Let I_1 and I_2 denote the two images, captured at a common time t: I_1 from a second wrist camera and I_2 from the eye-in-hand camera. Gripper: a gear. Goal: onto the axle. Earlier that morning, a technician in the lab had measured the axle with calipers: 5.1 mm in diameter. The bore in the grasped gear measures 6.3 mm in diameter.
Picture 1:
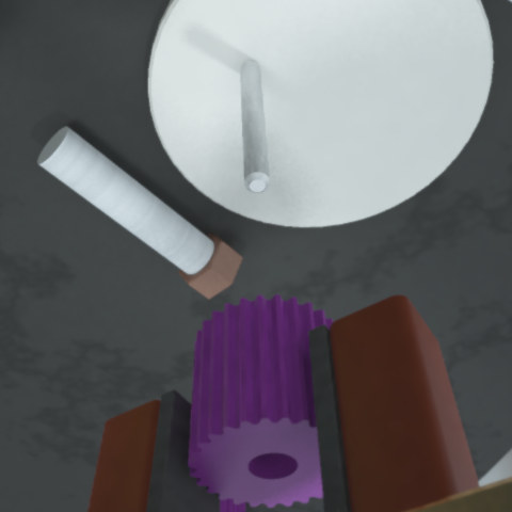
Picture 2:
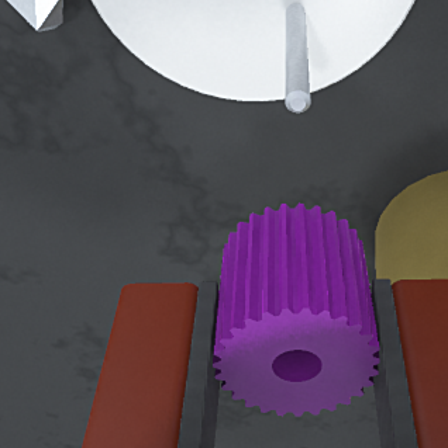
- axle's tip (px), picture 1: (257, 186)
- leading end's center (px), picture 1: (267, 344)
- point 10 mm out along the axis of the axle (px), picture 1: (259, 218)
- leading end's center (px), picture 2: (293, 258)
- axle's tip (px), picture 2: (298, 104)
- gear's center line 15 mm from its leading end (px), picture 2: (296, 337)
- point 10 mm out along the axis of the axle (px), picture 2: (298, 131)
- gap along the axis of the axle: 42.2 mm
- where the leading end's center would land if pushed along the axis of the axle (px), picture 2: (291, 114)
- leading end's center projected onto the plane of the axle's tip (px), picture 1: (256, 174)
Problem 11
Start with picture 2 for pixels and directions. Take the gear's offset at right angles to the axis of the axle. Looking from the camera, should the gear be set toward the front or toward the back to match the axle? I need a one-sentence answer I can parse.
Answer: It should be set toward the front.
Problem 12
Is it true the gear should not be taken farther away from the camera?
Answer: Yes
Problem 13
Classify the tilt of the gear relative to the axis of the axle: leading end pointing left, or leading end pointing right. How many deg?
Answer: left, 1 degree
